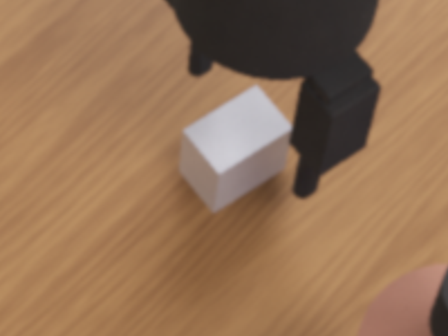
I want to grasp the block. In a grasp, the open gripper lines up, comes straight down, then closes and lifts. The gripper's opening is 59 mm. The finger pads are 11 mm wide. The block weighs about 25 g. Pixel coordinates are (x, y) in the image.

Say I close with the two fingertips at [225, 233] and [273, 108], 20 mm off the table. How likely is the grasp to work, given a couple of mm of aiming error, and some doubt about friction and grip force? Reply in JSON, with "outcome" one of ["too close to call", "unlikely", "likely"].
{"outcome": "unlikely"}
